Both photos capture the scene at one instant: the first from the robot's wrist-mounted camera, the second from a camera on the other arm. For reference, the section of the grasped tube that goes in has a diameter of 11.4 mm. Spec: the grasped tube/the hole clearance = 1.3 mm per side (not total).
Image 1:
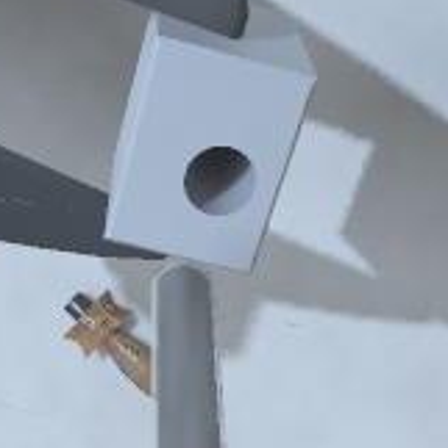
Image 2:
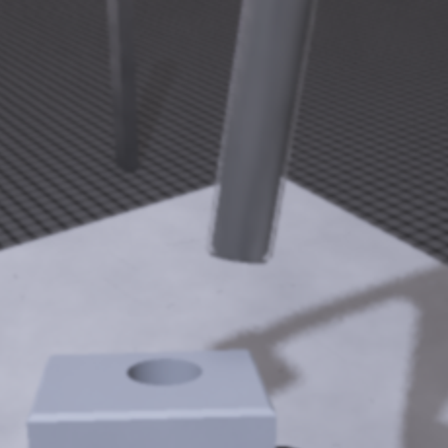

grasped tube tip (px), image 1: [183, 283]
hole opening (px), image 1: [220, 181]
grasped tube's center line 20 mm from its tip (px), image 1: [185, 349]
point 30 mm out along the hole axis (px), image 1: [226, 241]
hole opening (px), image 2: [164, 371]
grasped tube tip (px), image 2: [238, 257]
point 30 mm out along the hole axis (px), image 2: [161, 209]
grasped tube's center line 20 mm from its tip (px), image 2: [257, 137]
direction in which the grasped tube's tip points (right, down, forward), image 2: [-0.12, 0.95, 0.28]
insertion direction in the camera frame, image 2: [0.03, 0.94, 0.33]
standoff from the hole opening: 22.0 mm
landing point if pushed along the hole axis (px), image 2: [236, 377]
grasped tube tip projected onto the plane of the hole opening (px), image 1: [181, 237]
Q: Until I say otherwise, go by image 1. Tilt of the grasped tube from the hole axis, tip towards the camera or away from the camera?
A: towards
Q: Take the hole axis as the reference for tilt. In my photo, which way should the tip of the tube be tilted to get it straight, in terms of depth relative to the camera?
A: Away from the camera
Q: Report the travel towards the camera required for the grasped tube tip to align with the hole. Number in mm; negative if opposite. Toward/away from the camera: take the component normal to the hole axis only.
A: 10.8
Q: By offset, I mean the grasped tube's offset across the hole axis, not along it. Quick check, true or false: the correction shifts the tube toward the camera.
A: True
